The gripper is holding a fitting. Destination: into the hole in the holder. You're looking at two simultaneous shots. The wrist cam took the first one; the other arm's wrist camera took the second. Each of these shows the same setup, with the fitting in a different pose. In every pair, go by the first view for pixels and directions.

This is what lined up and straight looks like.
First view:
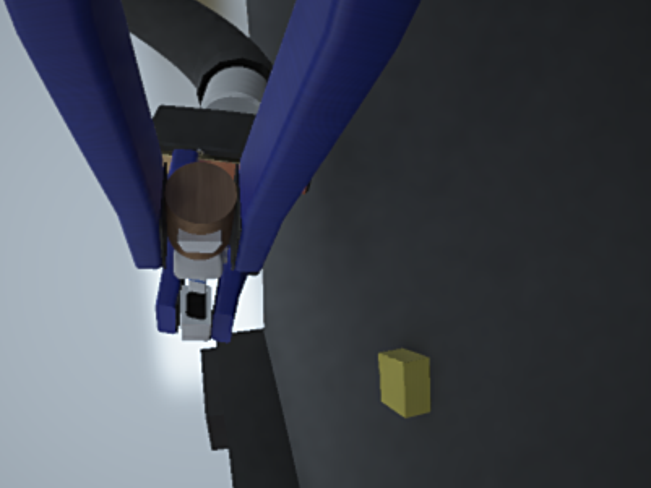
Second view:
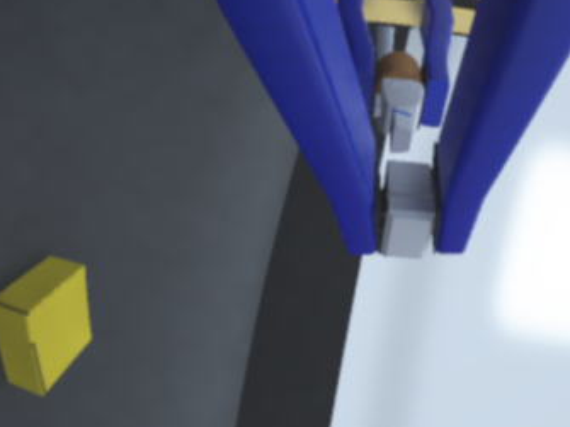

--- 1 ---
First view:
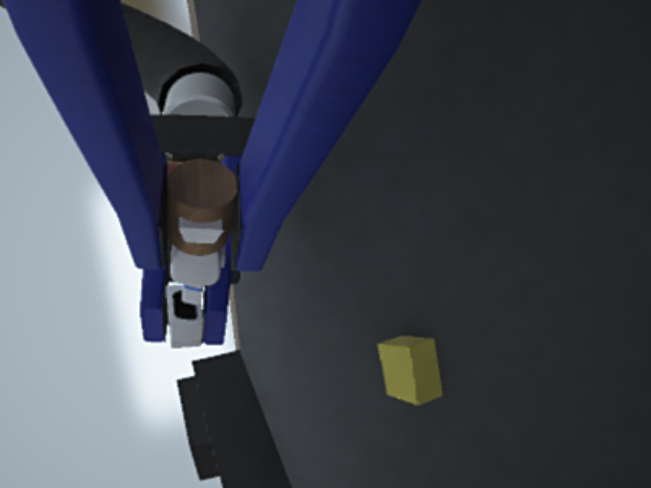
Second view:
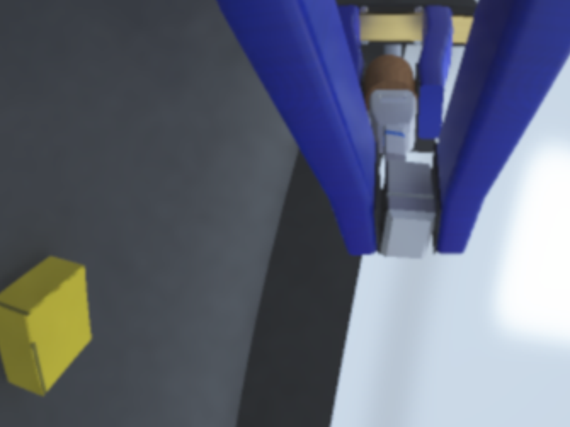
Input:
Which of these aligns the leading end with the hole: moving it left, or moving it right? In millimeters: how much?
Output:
Left, 2.6 mm
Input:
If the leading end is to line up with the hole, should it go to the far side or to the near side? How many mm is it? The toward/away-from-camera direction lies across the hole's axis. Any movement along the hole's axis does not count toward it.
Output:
Near side, 1.1 mm
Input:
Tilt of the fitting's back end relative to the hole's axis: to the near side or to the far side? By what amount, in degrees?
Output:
Far side, 5°
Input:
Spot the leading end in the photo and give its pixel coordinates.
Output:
(191, 291)
